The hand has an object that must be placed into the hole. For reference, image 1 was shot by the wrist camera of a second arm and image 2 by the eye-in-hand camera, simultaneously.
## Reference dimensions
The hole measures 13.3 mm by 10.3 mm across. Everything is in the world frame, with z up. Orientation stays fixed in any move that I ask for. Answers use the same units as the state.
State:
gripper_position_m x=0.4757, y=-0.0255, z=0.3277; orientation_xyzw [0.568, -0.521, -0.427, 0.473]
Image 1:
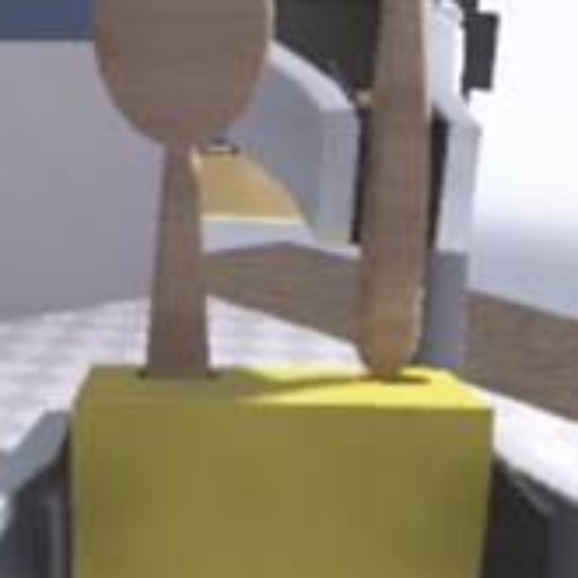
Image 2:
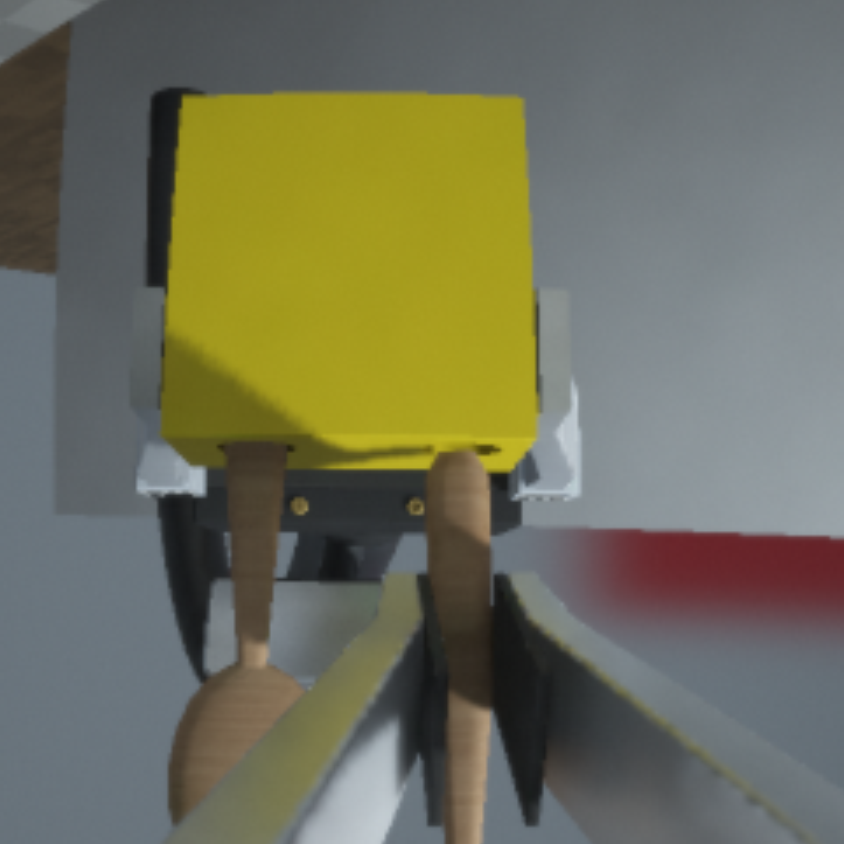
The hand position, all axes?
x=0.4757, y=-0.0255, z=0.3277
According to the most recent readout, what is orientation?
[0.568, -0.521, -0.427, 0.473]
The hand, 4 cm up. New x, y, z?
x=0.4757, y=-0.0255, z=0.3677
